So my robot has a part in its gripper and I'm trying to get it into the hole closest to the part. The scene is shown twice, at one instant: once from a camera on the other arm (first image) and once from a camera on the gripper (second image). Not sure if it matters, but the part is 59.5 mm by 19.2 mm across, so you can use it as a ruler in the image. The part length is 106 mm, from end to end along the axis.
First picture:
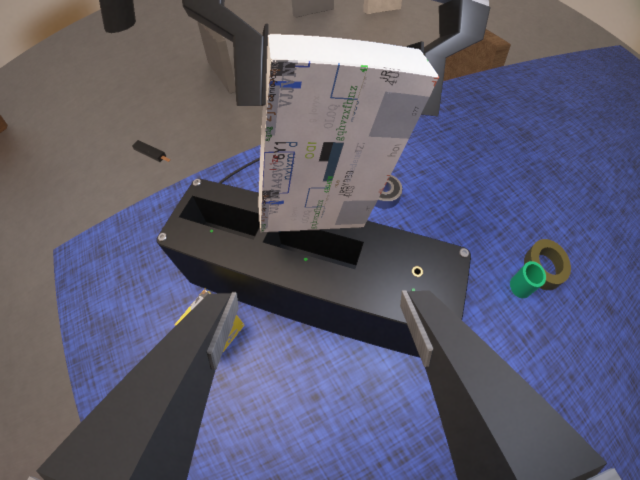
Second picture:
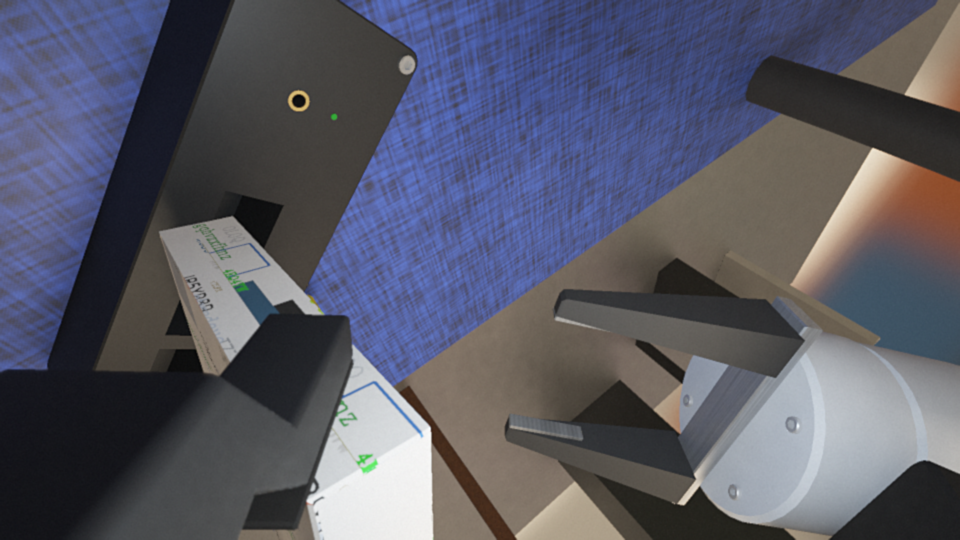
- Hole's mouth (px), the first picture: (312, 242)
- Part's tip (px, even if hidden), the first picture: (311, 215)
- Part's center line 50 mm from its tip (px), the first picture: (326, 156)
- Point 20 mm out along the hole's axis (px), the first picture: (311, 224)
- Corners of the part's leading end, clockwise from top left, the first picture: (259, 204), (356, 201), (362, 226), (261, 231)
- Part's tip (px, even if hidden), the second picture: (220, 307)
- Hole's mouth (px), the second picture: (224, 270)
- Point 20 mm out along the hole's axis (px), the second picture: (239, 304)
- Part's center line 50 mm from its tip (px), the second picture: (274, 395)
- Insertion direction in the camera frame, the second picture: [-0.59, -0.55, 0.60]
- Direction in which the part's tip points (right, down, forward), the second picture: [-0.65, -0.37, 0.66]
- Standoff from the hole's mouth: 20.1 mm
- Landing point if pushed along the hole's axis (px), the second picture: (205, 272)
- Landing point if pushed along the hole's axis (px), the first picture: (312, 234)
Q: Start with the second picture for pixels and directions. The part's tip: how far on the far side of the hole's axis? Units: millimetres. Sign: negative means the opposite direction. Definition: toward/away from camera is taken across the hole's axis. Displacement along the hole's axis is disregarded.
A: -1.6
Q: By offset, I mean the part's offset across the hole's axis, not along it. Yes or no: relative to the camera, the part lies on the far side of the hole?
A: No
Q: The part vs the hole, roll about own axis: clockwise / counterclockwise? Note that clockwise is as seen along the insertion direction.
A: Counterclockwise
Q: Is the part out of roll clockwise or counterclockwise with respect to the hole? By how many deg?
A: Counterclockwise, 28°
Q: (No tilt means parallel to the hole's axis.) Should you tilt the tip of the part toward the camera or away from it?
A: toward
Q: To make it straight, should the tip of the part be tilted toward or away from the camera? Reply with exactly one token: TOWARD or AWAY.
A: TOWARD
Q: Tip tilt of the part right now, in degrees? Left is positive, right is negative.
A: +4°
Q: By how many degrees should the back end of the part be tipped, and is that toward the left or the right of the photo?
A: 4°, toward the left.
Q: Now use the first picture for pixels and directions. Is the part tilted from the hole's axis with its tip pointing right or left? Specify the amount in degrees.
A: Left, 11°
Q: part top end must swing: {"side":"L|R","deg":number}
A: {"side":"L","deg":11}
